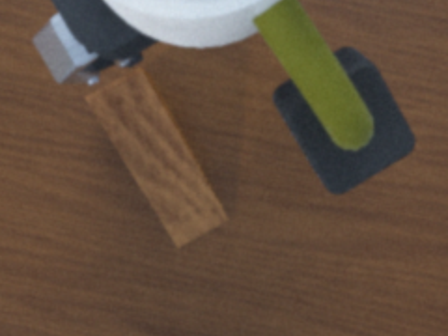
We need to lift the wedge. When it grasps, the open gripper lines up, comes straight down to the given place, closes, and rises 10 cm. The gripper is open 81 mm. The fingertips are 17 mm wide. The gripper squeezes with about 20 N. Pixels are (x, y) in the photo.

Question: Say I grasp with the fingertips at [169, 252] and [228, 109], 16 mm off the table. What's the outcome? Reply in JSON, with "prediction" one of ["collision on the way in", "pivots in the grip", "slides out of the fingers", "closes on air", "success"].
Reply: {"prediction": "slides out of the fingers"}
